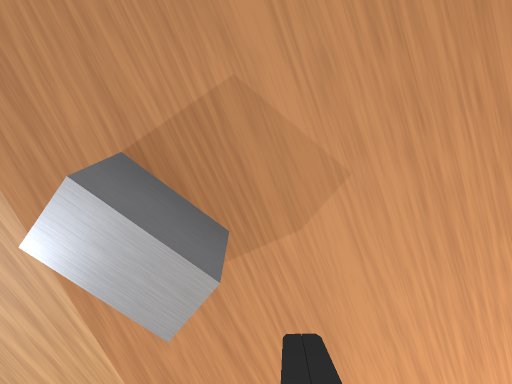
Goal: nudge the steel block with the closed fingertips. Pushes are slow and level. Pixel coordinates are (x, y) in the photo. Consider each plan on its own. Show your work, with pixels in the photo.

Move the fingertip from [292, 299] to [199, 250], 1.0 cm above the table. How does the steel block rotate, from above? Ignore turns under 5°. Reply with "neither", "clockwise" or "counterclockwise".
Center of mass: [142, 237]
Looking along the push, its line passes 0.1 cm left of the center of mass.
That leaves almost no lever to turn it.
Answer: neither

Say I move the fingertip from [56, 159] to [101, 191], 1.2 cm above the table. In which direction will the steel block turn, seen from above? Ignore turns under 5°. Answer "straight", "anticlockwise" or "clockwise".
Center of mass: [142, 237]
The line of the push goes through the center of mass.
That leaves almost no lever to turn it.
Answer: straight

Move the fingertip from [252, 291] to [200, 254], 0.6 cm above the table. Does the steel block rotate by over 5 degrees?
Center of mass: [142, 237]
The line of the push goes through the center of mass.
That leaves almost no lever to turn it.
Answer: No.
